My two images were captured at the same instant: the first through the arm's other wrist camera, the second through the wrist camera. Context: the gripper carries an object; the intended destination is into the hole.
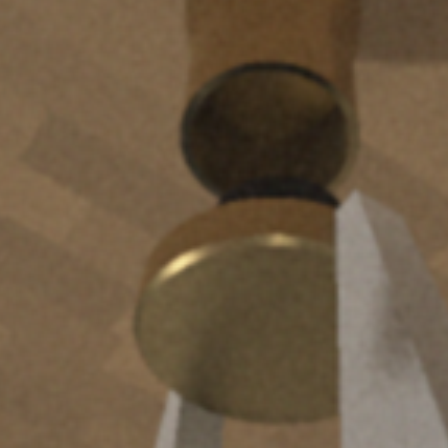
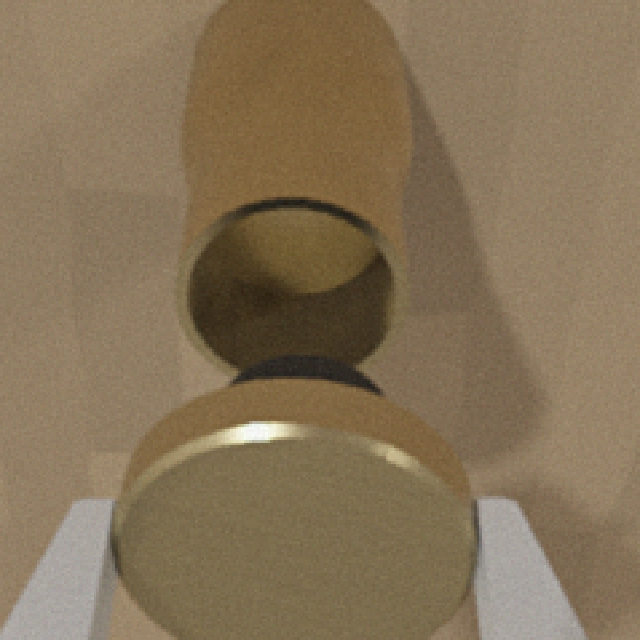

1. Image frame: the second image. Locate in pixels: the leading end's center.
(304, 425)

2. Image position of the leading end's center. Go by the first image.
(279, 229)

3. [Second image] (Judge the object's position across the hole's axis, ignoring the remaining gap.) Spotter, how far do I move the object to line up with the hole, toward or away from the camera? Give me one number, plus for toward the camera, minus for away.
+1.2 mm

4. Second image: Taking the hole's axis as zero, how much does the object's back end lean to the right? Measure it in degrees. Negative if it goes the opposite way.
-2

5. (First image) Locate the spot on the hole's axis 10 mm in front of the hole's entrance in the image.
(269, 173)

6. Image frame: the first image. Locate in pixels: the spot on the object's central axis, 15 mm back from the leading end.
(277, 292)

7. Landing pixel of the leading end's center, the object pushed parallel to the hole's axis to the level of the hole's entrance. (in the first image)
(281, 138)

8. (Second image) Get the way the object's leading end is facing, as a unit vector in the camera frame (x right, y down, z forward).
[0.04, -0.70, 0.71]

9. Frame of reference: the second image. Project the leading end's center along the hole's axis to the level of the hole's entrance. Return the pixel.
(305, 308)

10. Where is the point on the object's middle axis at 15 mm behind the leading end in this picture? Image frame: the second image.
(298, 503)

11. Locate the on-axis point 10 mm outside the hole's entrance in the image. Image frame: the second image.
(291, 341)

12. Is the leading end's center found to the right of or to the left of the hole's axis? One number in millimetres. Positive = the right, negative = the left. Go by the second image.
2.0

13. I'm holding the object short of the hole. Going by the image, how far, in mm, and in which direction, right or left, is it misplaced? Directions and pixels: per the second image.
2.0 mm, right

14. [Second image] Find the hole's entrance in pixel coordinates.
(292, 301)

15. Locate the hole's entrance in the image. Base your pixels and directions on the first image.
(270, 142)

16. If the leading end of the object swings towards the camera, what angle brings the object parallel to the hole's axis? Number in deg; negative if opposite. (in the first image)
-2

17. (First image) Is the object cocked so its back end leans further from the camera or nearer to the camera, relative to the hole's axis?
Further

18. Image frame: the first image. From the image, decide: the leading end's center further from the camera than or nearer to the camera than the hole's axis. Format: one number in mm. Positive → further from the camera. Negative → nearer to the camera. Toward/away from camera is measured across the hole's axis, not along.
-1.0

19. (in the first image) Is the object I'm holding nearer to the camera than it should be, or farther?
It's nearer than it should be.
